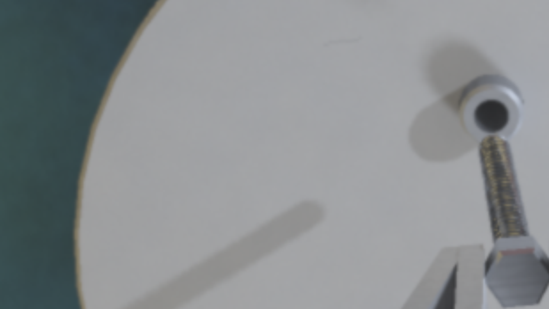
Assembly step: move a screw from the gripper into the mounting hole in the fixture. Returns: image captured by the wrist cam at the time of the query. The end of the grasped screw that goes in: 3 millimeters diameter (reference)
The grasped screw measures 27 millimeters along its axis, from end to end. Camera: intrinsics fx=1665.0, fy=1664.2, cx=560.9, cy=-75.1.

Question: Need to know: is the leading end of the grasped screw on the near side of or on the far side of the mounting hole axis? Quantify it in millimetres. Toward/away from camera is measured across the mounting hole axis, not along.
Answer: Far side, 0.4 mm
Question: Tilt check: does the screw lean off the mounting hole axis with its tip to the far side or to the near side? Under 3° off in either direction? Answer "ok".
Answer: ok
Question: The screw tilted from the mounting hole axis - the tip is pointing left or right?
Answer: Left
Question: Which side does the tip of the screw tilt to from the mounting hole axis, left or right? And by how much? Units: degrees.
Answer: Left, 3°
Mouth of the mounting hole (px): x=491, y=116
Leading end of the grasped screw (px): x=494, y=148
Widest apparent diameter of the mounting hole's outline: 36 px
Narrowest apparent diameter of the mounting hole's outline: 34 px
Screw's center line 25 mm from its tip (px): x=517, y=267
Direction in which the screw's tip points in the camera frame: [-0.11, -0.23, 0.97]
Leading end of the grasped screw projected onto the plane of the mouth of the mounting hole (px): x=493, y=120
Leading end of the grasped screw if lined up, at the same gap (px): x=491, y=144
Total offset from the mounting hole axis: 0.4 mm
